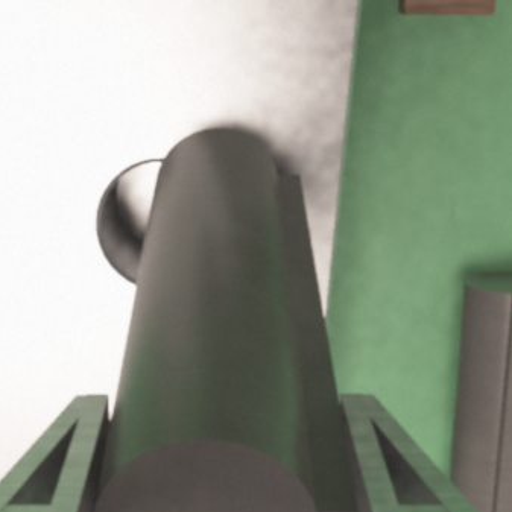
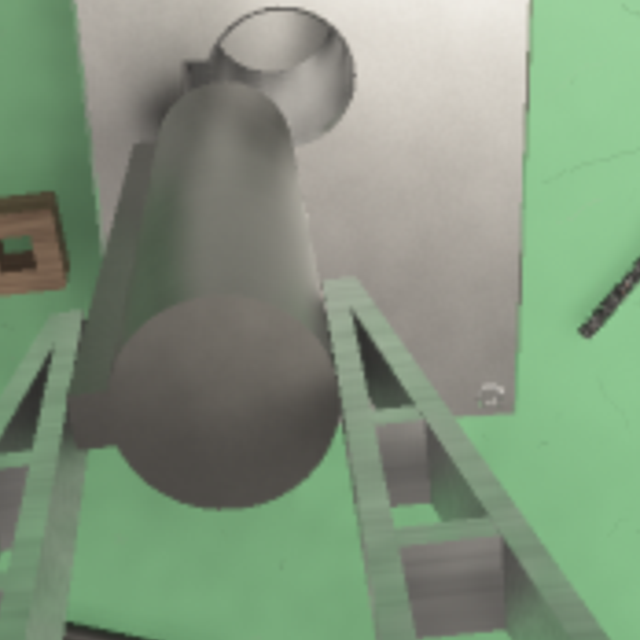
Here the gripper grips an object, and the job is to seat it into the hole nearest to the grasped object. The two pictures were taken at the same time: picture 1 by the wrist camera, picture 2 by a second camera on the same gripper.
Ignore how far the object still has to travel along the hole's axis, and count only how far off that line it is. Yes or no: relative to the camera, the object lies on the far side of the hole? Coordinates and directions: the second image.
Yes
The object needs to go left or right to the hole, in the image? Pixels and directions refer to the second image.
Right
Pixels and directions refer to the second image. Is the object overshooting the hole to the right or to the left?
left
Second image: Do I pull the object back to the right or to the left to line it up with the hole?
right
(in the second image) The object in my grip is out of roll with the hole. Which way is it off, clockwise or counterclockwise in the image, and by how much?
Counterclockwise, by 3.7°.
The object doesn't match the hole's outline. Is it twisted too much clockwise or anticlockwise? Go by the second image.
anticlockwise
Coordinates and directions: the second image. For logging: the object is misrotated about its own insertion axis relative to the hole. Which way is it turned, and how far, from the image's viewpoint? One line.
counterclockwise 3.7 degrees
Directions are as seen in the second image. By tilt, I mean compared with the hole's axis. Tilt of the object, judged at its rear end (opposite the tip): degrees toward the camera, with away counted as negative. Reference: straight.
9.8°
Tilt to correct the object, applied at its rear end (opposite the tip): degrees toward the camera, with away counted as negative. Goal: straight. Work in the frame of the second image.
-9.8°
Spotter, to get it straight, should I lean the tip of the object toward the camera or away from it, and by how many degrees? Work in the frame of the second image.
Toward the camera, 9.8°
